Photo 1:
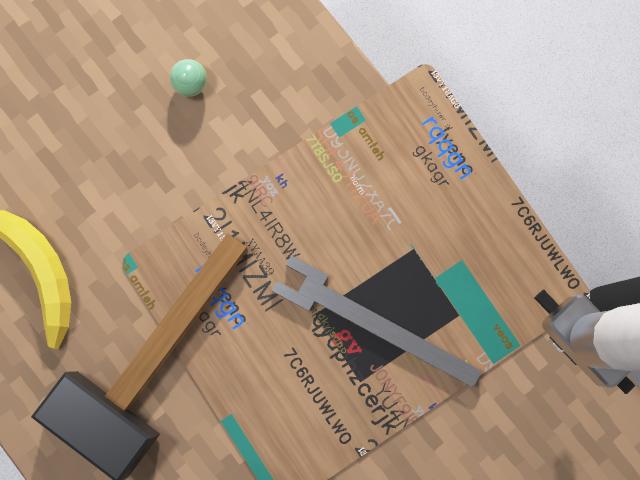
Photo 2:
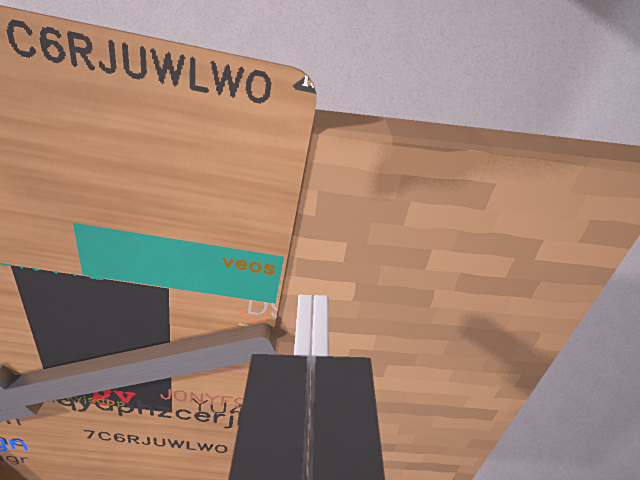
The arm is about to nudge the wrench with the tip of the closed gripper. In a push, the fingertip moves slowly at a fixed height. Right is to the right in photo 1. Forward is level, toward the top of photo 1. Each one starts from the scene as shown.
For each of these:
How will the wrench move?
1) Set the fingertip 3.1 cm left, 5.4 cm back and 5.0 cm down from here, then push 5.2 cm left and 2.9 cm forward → It slides along with almost no turn.
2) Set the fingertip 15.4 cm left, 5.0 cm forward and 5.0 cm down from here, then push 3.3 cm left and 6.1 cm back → It slides, and turns counterclockwise by about 20° (seen from above).
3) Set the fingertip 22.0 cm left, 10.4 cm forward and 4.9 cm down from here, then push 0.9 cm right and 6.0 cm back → It slides, and turns counterclockwise by about 15° (seen from above).
